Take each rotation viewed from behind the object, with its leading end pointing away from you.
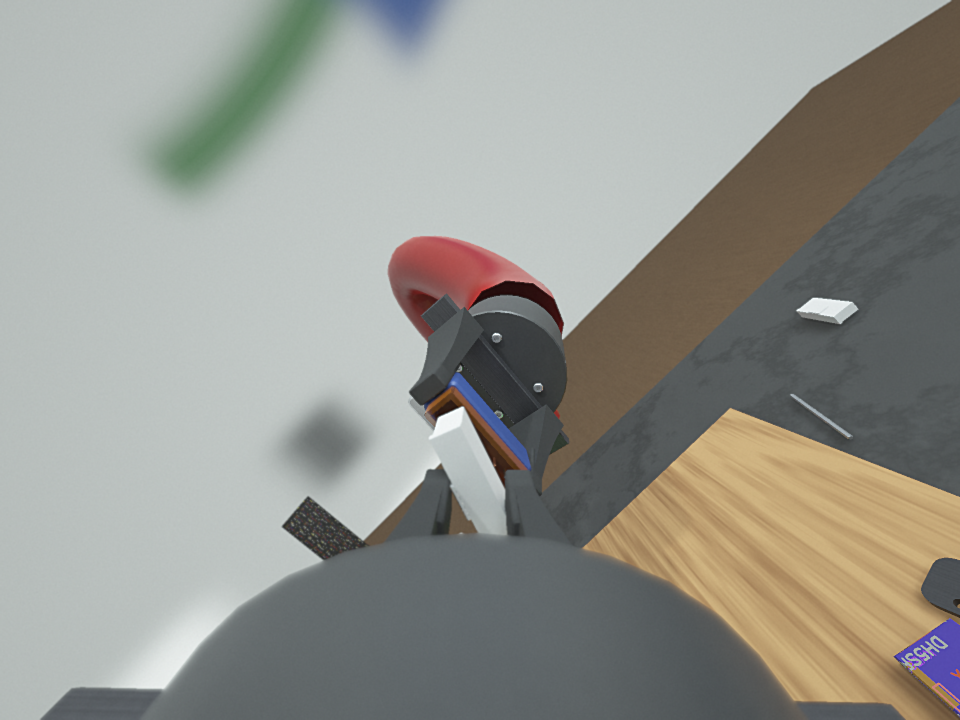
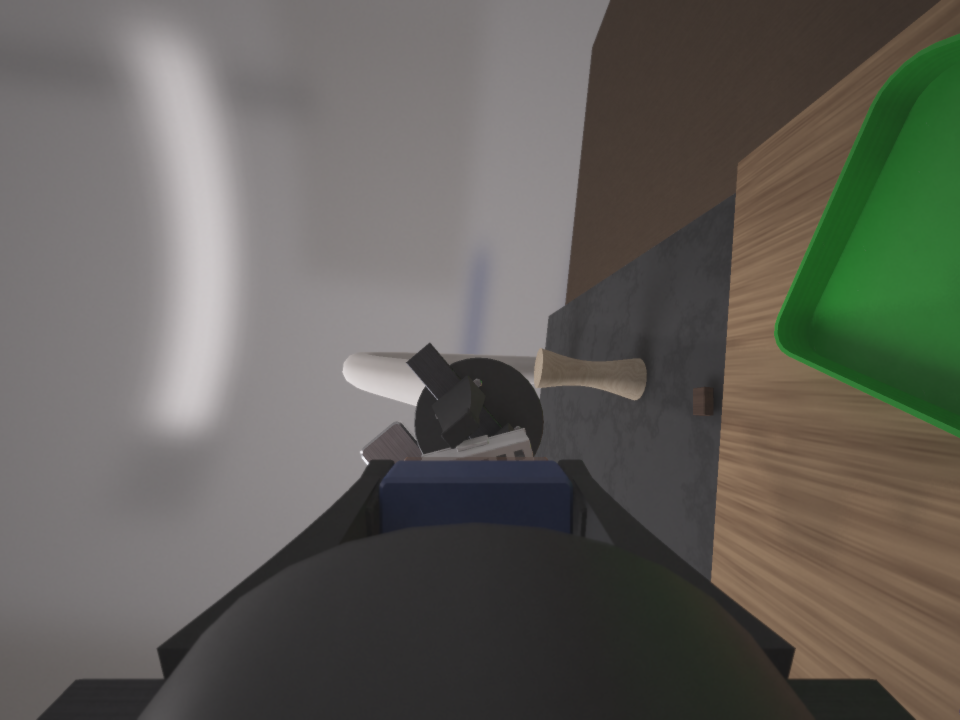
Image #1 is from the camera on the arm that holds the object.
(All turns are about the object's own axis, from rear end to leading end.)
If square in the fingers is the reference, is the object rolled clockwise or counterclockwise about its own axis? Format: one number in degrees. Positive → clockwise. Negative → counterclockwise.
-26
